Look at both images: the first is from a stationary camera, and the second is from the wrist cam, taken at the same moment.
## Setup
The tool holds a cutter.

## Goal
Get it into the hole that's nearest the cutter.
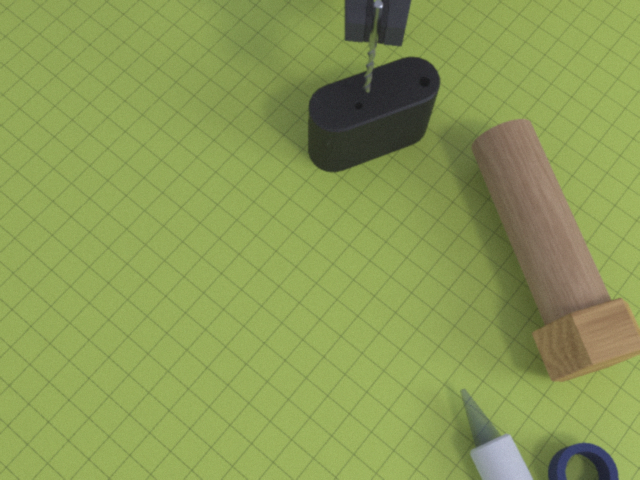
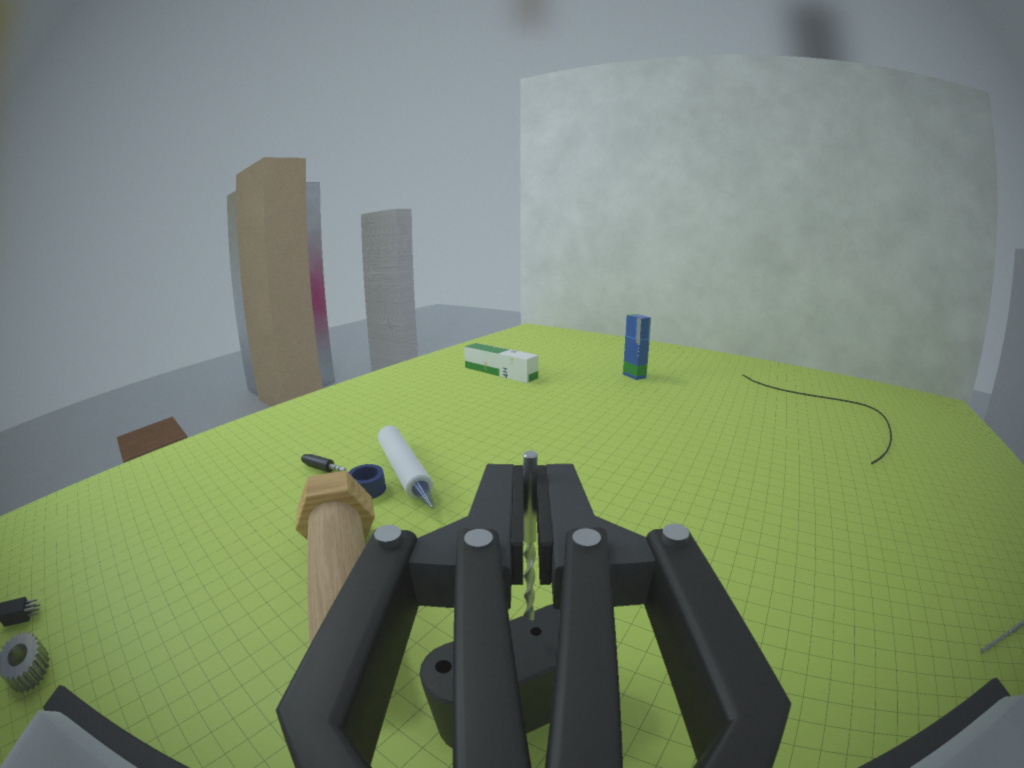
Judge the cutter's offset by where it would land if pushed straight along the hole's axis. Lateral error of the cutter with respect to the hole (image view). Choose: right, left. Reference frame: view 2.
Left

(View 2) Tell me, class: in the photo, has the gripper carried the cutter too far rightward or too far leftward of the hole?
It has carried it too far leftward.

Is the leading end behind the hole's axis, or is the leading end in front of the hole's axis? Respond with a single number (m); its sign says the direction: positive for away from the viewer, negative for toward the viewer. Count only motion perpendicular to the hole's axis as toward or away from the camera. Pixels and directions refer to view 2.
-0.0020

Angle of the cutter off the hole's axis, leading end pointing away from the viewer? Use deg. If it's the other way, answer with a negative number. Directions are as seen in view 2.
0
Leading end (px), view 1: (366, 89)
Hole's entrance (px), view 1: (358, 105)
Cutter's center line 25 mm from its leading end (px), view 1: (371, 52)
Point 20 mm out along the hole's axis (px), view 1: (362, 78)
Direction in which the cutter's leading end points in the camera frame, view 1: [-0.02, 0.34, 0.94]
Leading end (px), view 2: (528, 617)
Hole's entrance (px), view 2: (536, 631)
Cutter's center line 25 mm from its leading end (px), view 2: (529, 553)
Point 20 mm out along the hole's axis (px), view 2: (537, 586)
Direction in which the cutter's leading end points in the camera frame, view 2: [0.00, 0.95, 0.33]
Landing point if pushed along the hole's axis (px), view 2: (528, 636)
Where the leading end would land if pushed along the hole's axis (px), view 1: (364, 101)

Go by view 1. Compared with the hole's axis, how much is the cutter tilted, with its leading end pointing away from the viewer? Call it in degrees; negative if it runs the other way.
0
